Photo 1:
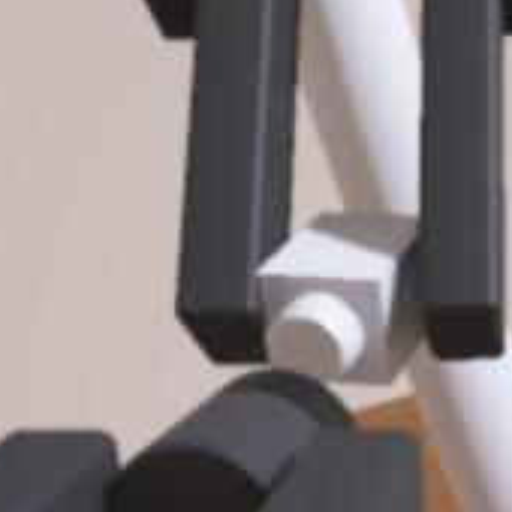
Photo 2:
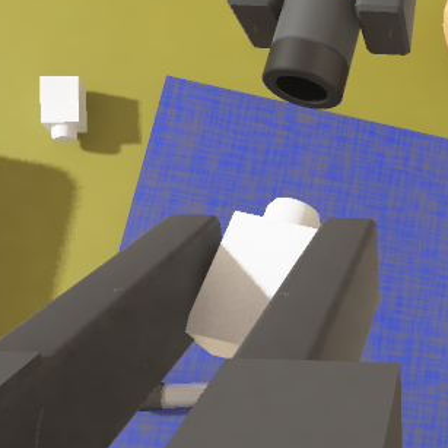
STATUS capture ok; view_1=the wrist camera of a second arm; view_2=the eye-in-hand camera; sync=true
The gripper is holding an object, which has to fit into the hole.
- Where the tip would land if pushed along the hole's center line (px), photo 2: (328,89)
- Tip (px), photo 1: (306,351)
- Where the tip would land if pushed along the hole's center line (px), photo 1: (221,422)
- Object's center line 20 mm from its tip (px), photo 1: (357,292)
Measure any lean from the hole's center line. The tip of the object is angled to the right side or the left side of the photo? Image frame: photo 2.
It is angled to the right side.
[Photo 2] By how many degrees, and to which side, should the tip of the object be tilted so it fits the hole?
6° to the left
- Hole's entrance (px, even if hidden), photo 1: (283,446)
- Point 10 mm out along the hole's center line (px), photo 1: (312,417)
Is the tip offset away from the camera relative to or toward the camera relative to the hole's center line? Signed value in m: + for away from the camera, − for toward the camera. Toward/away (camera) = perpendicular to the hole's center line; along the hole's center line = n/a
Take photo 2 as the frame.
-0.005
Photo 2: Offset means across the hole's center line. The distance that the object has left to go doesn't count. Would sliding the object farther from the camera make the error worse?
No
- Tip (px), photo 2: (296,209)
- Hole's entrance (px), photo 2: (301,90)
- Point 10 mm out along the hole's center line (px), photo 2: (290,130)
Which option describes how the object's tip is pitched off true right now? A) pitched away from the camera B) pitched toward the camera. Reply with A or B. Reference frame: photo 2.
A
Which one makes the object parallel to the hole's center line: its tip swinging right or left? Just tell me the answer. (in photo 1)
Right
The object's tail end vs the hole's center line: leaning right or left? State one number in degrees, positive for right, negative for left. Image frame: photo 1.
+3
